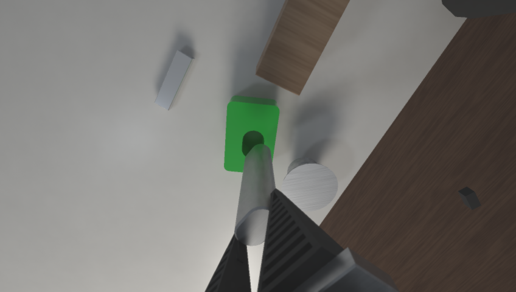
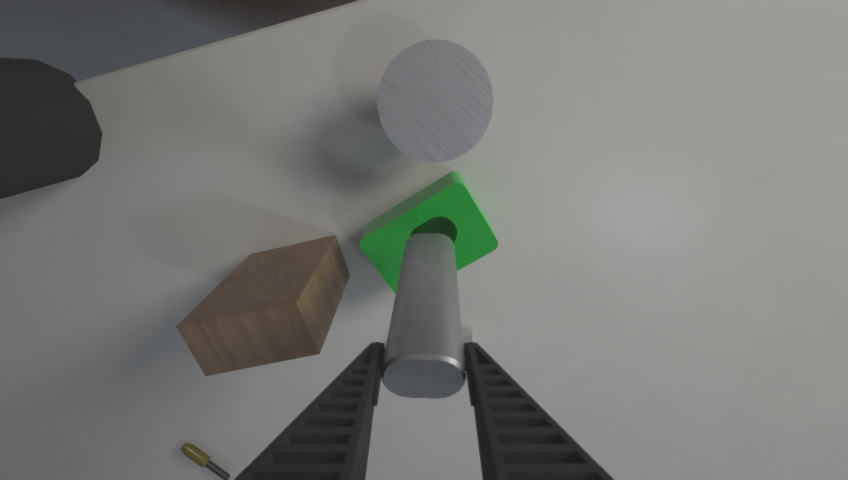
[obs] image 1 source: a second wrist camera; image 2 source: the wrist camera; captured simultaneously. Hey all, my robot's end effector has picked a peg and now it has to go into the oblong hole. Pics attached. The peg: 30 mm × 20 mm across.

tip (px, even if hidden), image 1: [257, 156]
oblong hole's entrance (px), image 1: [252, 145]
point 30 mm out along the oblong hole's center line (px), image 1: [252, 156]
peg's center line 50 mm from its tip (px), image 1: [257, 180]
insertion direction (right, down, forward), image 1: [0.00, -0.39, 0.92]
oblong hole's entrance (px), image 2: [432, 237]
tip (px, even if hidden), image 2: [429, 247]
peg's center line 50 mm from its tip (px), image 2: [427, 292]
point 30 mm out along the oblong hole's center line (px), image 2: [434, 256]
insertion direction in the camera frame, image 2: [0.00, -0.39, 0.92]
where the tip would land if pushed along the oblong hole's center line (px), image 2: [428, 230]
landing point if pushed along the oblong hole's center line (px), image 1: [257, 145]

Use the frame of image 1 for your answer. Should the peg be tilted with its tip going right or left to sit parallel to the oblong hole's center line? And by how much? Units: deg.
0 deg

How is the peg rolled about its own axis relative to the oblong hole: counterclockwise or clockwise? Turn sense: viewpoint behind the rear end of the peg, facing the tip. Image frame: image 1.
clockwise

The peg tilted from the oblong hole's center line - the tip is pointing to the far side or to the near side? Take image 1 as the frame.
far side

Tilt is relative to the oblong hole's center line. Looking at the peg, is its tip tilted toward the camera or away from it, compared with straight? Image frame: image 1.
away

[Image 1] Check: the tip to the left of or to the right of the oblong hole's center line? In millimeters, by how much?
right, 5.4 mm

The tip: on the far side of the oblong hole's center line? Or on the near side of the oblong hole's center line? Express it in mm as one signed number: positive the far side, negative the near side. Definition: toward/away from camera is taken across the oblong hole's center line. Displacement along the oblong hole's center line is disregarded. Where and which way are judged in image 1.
+0.6
